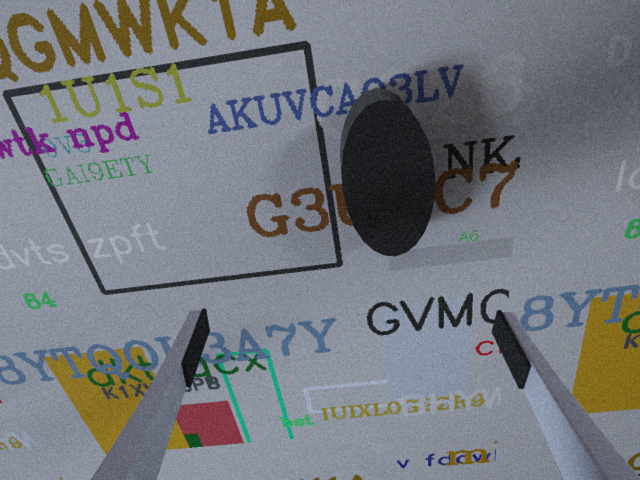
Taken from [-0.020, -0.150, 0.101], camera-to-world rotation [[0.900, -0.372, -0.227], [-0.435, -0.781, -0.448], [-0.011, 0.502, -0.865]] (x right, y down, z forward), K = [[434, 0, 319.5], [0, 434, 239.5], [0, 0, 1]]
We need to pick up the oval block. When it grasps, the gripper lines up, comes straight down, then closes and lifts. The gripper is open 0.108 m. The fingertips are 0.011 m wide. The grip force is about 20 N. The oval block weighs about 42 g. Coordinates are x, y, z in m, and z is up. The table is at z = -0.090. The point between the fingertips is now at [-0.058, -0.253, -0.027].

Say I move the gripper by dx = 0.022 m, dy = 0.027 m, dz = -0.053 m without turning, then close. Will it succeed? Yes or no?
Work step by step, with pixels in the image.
Open fingertips: [244, 182] and [487, 182]
Their height above the table: 0.011 m
Way in: clear.
The fingers overlap it by 0.012 m from their tips.
Width at the pads: 0.038 m
Once gripped, the pads press on it head-on.
Weight: about 42 g
Center of mass: [385, 175], 0.003 m horizontally from the middle of where it's gripped
The pads can hold that.
Answer: Yes
